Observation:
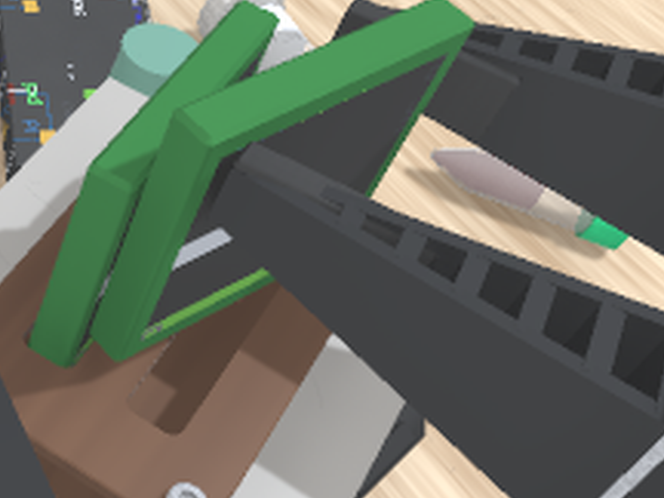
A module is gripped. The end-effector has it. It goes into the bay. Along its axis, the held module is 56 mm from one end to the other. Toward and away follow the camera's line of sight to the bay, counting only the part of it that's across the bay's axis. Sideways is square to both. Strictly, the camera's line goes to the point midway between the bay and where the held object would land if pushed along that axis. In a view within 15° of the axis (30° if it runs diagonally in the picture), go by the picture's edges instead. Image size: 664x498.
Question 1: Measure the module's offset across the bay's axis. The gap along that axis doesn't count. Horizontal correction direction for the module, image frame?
right
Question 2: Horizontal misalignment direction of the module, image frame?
left
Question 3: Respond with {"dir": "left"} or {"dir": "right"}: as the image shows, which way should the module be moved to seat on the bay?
{"dir": "right"}
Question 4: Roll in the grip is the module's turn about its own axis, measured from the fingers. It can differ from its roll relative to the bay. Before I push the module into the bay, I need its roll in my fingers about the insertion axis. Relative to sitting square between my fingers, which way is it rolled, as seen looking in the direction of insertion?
Clockwise
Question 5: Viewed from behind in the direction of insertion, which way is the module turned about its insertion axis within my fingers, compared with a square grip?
Clockwise
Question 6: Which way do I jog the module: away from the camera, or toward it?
toward
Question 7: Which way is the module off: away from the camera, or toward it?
away
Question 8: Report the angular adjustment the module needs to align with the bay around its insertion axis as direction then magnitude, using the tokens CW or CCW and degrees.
CCW 22
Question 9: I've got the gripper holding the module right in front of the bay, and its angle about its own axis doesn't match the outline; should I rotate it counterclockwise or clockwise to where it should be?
Rotate it 22° counterclockwise.
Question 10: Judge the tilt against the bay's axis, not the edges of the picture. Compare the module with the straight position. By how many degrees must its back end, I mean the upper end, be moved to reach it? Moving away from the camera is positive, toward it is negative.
+2°
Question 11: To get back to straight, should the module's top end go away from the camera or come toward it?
Away
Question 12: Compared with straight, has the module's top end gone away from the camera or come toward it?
Toward
